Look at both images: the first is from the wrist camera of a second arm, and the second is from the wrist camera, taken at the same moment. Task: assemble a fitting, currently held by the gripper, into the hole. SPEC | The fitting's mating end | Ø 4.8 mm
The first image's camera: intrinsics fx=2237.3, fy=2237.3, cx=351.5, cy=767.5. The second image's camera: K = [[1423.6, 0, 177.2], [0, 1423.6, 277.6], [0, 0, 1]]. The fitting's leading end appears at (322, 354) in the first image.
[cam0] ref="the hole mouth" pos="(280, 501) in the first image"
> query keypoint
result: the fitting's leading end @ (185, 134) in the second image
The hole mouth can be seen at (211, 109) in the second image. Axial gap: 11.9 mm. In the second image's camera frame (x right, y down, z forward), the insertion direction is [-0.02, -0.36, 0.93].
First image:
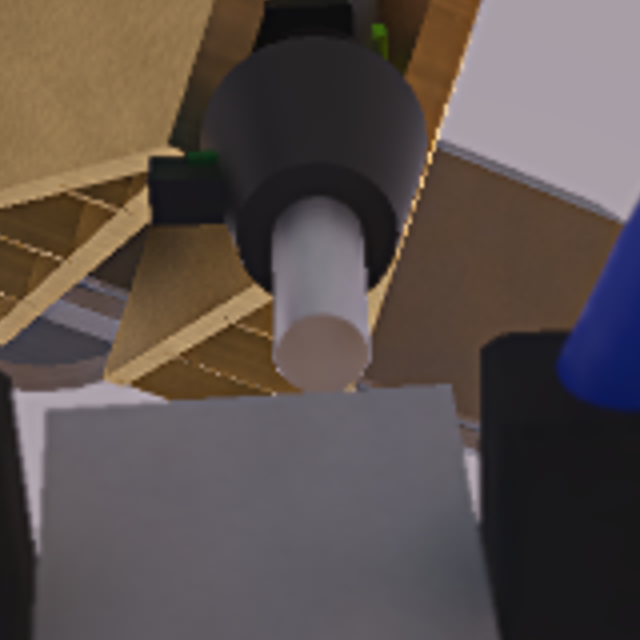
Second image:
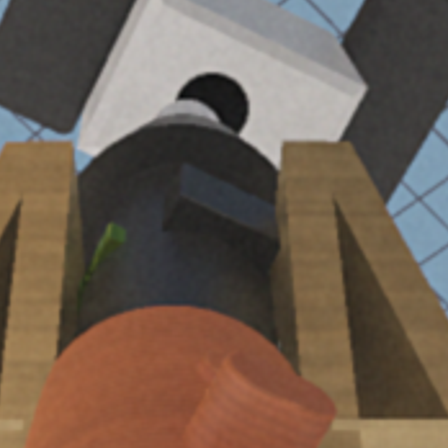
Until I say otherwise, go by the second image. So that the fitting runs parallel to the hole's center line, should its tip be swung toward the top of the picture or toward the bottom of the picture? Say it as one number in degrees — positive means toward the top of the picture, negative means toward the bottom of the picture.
1
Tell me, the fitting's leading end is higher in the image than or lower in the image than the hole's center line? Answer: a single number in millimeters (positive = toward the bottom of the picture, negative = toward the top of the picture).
-1.3
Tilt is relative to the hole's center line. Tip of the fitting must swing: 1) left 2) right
1
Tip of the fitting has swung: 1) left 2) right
2
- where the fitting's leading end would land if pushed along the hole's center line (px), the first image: (338, 495)
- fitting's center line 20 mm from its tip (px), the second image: (181, 229)
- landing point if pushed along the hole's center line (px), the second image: (181, 92)
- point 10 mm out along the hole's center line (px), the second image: (218, 145)
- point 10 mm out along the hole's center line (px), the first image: (270, 381)
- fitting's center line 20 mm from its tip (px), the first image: (314, 164)
